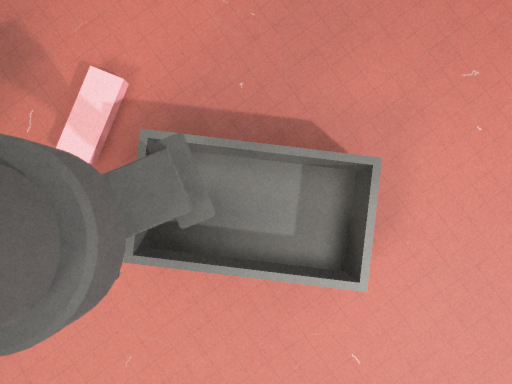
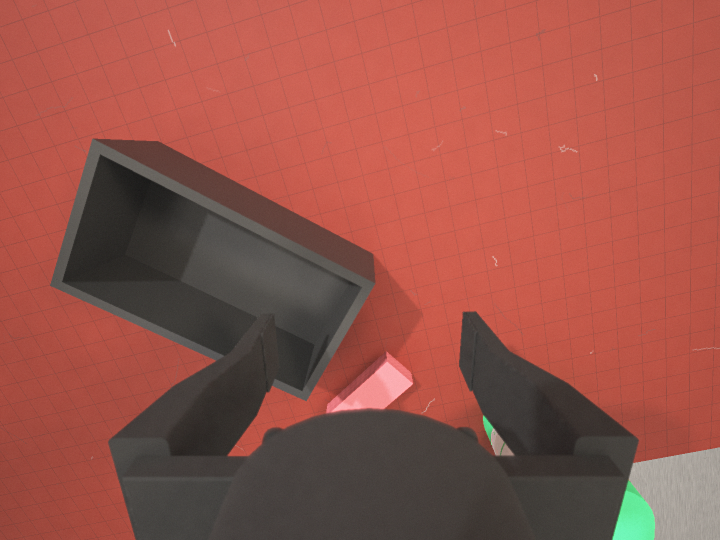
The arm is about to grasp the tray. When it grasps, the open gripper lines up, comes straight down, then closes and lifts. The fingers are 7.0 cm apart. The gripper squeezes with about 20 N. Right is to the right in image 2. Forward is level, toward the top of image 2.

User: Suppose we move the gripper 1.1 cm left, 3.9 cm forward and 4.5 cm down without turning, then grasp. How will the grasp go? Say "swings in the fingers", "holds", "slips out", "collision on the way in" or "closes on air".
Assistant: collision on the way in
